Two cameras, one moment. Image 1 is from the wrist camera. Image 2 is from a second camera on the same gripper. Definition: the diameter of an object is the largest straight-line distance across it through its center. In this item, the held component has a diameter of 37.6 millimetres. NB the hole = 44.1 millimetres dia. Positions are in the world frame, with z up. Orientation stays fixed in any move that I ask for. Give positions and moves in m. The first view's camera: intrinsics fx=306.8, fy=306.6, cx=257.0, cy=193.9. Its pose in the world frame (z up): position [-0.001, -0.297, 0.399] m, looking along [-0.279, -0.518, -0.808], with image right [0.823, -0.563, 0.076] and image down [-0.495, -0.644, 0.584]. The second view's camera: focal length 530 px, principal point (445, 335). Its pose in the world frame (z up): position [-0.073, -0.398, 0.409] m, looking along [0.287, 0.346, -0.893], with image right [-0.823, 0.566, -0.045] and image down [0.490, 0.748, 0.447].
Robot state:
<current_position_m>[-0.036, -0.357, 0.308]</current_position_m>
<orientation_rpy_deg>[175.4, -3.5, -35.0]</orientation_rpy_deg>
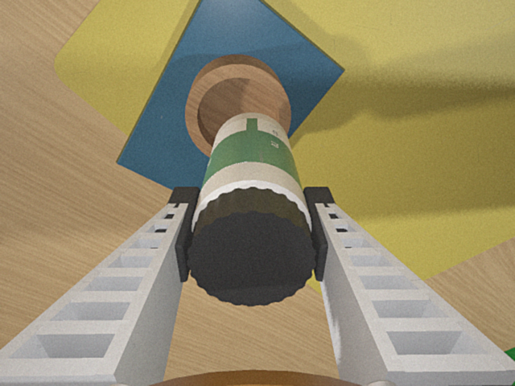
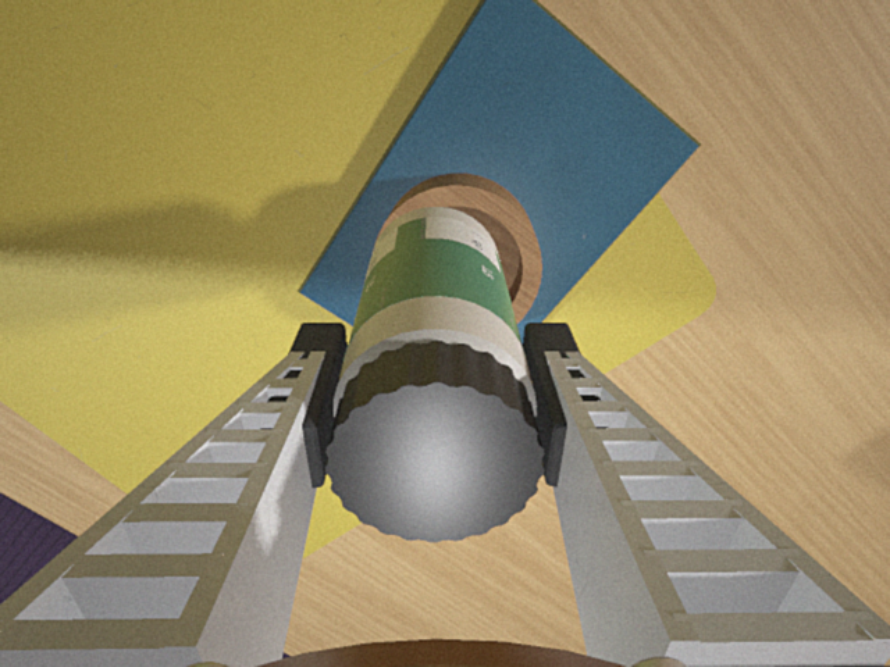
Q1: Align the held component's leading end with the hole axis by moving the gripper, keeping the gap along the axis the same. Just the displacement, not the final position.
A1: [0.000, 0.010, 0.000]
